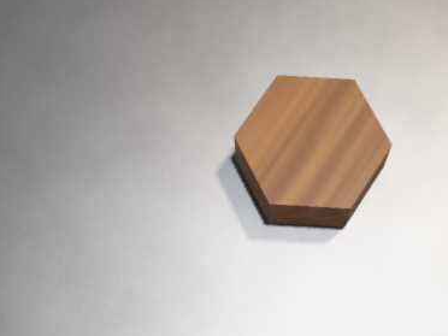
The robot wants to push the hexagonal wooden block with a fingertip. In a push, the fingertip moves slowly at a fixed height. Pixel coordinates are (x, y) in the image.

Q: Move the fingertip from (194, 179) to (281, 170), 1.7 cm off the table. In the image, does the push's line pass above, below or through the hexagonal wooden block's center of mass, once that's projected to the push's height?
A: Below it

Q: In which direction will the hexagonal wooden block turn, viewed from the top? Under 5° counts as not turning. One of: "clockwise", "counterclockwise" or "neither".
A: counterclockwise
